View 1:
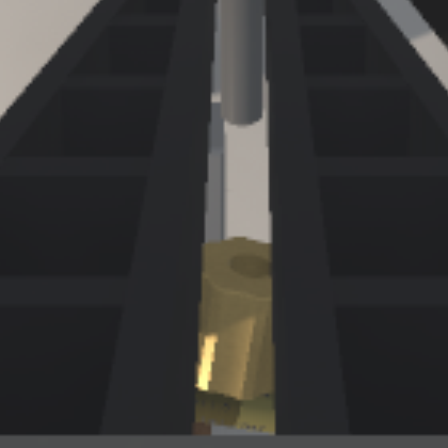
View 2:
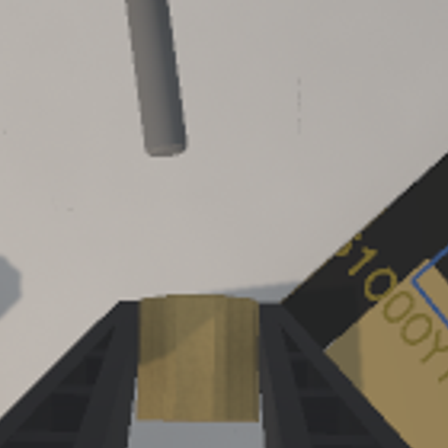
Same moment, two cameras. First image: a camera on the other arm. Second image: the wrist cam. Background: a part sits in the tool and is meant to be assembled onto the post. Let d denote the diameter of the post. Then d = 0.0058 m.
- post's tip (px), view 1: (241, 118)
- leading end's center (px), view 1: (250, 265)
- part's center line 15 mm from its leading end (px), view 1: (235, 359)
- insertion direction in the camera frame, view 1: [0.00, -0.96, -0.28]
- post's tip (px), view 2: (167, 153)
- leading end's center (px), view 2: (199, 301)
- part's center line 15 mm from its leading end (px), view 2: (198, 416)
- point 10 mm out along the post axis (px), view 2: (176, 226)
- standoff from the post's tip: 20.6 mm
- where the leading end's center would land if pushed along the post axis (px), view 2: (179, 147)
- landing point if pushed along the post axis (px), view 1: (250, 131)

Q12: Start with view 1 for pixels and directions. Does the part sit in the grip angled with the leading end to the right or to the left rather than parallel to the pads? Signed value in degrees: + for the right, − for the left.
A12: 0

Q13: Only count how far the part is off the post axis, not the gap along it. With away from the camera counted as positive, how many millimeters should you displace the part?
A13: 3.9 mm

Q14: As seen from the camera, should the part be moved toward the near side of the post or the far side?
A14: far

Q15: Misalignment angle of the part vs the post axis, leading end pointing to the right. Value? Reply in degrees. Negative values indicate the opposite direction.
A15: +9

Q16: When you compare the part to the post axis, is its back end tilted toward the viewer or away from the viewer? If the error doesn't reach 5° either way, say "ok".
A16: ok

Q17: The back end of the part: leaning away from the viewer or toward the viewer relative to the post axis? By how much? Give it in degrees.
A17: toward, 2°

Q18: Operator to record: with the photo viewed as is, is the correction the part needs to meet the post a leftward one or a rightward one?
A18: Leftward

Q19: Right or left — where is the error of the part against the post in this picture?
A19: Right

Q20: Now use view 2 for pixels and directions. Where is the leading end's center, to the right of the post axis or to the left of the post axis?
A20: right
